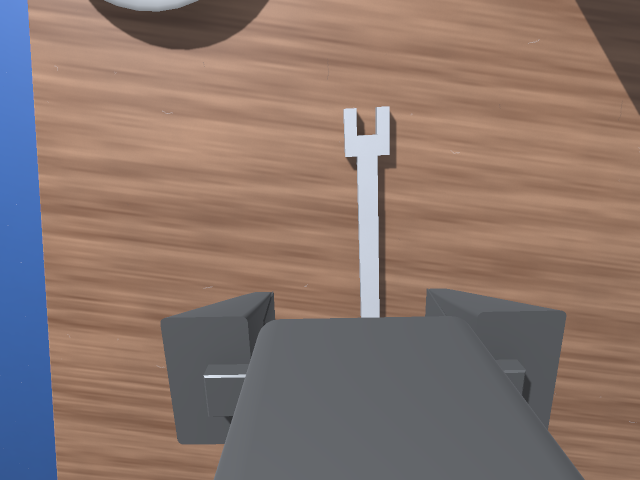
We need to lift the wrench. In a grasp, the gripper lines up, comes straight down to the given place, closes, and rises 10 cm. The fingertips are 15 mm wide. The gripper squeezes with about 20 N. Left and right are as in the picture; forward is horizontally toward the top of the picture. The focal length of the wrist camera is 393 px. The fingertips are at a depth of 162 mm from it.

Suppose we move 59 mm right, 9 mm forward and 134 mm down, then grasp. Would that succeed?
No.

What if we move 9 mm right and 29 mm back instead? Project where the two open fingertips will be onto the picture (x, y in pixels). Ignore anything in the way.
[298, 369] and [442, 366]

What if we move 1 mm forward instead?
[275, 306] and [426, 303]

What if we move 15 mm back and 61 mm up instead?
[250, 455] and [478, 452]

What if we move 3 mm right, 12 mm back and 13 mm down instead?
[286, 319] and [423, 317]

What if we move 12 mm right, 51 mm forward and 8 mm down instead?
[303, 181] and [460, 177]

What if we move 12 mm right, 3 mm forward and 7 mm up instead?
[302, 309] and [460, 306]

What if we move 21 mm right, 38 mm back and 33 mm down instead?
[324, 347] and [444, 345]

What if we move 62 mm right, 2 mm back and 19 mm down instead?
[414, 293] and [550, 290]
